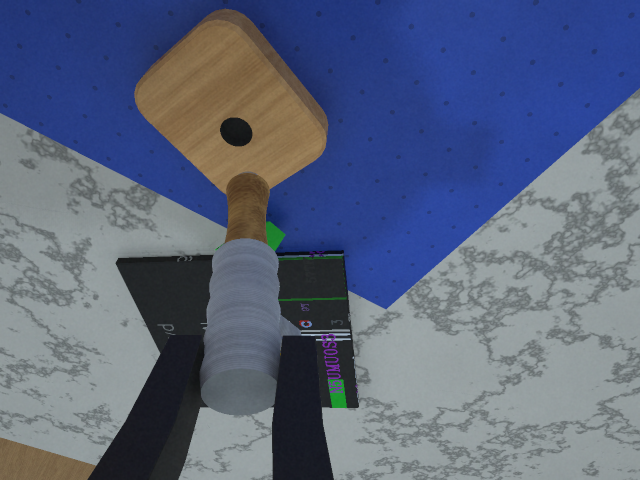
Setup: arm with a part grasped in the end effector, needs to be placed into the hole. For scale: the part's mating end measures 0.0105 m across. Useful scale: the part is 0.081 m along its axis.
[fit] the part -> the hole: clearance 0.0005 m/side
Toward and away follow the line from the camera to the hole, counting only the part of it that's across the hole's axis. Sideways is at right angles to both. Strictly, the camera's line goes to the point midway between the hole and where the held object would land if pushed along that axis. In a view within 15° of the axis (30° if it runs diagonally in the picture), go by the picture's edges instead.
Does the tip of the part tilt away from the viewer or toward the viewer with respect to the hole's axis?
away
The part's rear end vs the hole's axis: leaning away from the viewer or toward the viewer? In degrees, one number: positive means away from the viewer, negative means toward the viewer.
-5
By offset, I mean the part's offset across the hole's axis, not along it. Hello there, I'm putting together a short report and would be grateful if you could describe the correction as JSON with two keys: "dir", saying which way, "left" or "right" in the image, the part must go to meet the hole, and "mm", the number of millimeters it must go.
{"dir": "left", "mm": 9}
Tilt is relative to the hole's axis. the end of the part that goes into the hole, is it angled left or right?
left
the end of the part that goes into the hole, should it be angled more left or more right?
right
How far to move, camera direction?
5 mm toward the camera.
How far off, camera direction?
5 mm too far from the camera.
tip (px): (248, 182)
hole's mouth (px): (236, 132)
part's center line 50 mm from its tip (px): (244, 289)
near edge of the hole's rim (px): (240, 118)
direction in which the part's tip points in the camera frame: [-0.09, -0.63, 0.77]
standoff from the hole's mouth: 20 mm
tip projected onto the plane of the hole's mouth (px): (257, 152)
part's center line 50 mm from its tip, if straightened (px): (214, 292)
